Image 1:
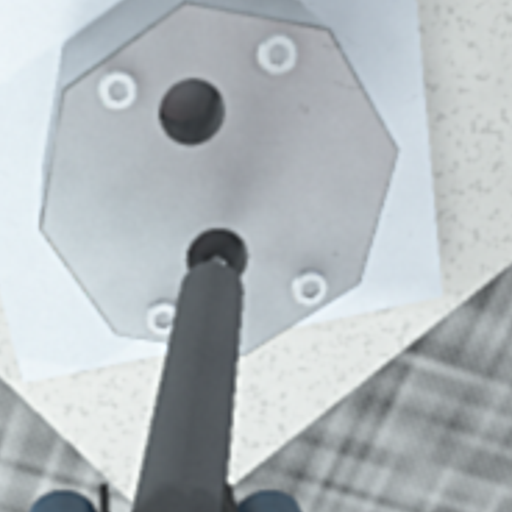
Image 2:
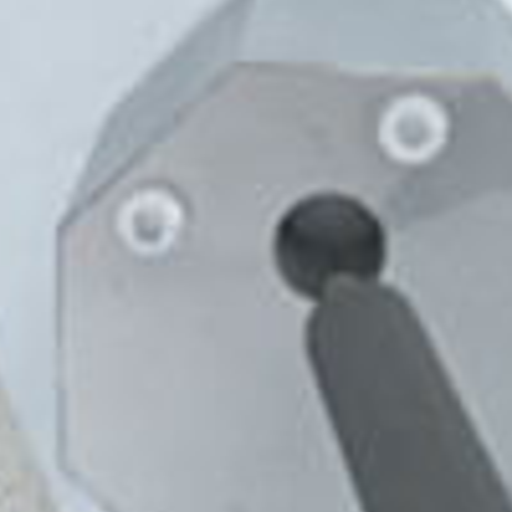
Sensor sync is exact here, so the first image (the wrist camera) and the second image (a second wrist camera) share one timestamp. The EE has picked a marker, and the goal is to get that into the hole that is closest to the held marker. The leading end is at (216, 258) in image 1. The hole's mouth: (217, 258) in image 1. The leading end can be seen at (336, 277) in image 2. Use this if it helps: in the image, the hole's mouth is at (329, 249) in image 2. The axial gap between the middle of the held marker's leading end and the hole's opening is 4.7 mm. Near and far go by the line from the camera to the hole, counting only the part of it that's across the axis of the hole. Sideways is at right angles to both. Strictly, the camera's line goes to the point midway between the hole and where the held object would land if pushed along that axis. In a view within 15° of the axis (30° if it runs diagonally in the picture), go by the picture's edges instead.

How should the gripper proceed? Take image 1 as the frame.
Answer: Tilt the marker's tail end 8° to the right and 3° away from the viewer, pivoting on its leading end. Shift the marker 1.7 mm away from the viewer. Then guide it straight in.
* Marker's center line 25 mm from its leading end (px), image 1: (209, 304)
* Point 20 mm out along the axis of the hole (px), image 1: (228, 294)
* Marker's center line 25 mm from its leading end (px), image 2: (370, 355)
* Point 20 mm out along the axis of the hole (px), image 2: (324, 311)
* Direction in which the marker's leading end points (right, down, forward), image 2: [-0.15, -0.44, 0.88]
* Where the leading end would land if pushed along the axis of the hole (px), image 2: (337, 263)
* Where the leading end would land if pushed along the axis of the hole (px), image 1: (214, 250)
